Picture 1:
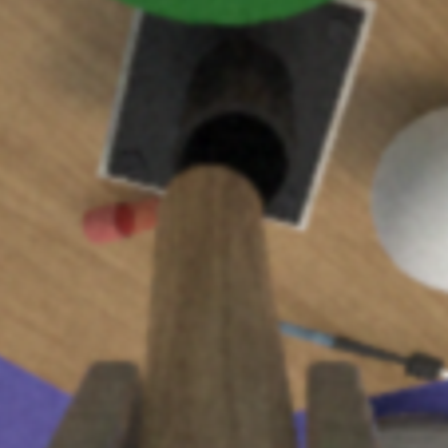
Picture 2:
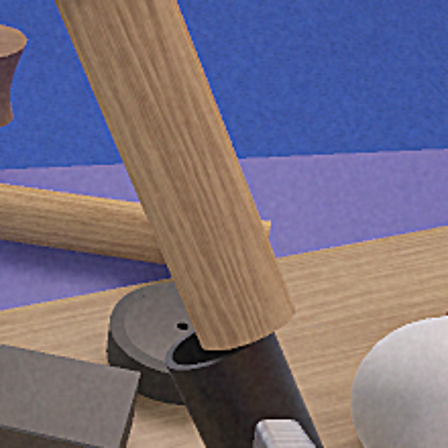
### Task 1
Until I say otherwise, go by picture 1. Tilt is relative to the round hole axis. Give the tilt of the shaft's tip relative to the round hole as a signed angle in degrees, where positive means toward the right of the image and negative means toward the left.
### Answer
-4°
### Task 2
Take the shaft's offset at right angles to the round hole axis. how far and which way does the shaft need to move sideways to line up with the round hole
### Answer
3.8 mm right
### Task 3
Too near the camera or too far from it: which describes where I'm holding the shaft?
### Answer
Too far from it.
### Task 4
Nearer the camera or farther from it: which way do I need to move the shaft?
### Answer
Nearer the camera.
